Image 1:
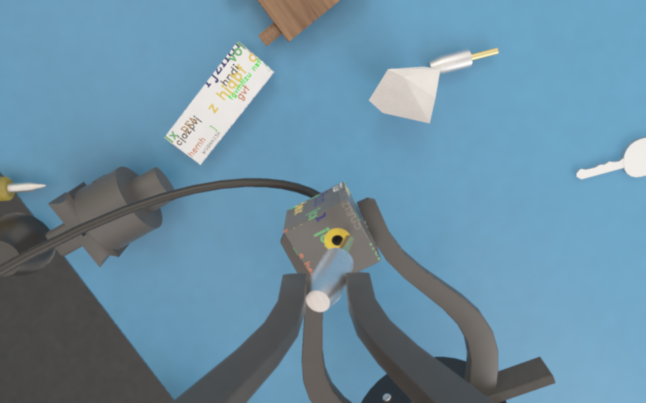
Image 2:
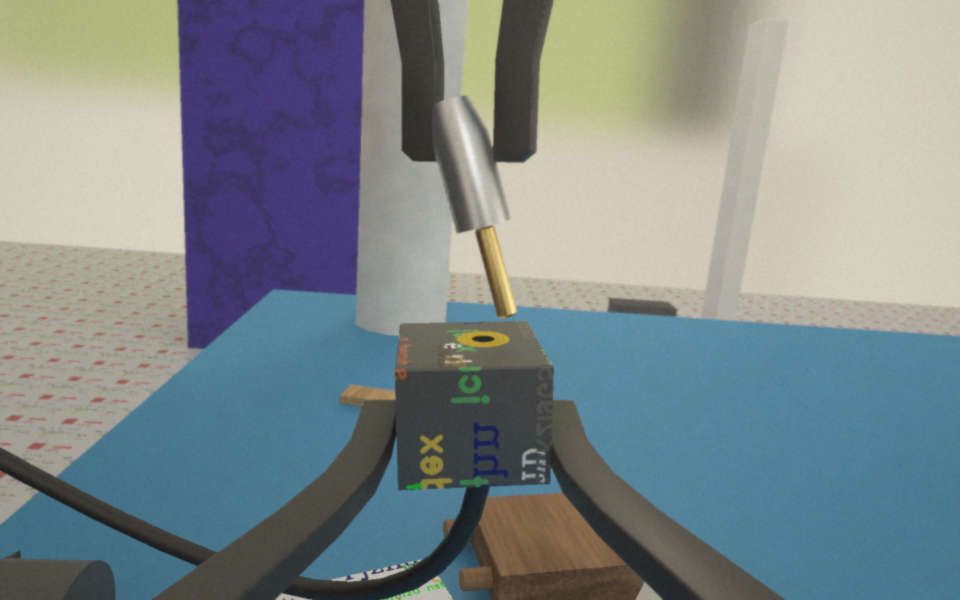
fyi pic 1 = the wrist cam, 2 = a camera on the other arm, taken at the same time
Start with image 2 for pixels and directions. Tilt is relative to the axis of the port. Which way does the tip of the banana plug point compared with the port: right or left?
Right
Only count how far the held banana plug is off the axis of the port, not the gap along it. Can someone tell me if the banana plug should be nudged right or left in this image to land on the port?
It should be nudged left.
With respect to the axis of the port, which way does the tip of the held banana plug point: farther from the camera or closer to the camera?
closer
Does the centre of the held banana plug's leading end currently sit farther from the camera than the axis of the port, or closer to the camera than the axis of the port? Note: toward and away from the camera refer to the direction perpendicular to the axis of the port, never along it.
farther
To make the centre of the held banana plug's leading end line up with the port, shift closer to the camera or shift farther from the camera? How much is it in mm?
1 mm closer
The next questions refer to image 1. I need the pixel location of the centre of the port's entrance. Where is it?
(337, 240)
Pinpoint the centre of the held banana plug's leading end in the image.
(349, 239)
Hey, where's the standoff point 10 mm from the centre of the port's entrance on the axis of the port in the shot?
(338, 252)
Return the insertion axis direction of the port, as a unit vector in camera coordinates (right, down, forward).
[-0.01, -0.35, 0.94]
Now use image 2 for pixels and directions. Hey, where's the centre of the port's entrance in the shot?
(483, 339)
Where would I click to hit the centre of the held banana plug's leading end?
(507, 316)
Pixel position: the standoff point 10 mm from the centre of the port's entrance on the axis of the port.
(483, 289)
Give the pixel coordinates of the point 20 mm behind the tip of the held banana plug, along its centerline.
(481, 215)
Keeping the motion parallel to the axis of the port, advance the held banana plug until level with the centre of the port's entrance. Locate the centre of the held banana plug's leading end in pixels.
(507, 338)
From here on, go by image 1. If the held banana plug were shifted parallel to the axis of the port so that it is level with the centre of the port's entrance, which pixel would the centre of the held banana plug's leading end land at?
(348, 234)
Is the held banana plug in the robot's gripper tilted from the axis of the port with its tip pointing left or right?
right
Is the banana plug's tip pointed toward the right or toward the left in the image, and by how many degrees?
Toward the right, 16°
